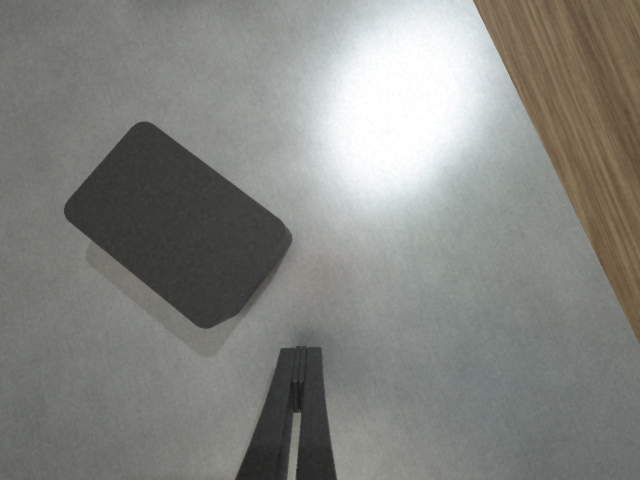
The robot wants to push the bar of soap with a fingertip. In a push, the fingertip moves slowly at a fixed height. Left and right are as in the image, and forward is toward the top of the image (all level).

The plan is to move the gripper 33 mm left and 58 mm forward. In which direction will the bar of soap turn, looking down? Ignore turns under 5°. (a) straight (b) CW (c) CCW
c
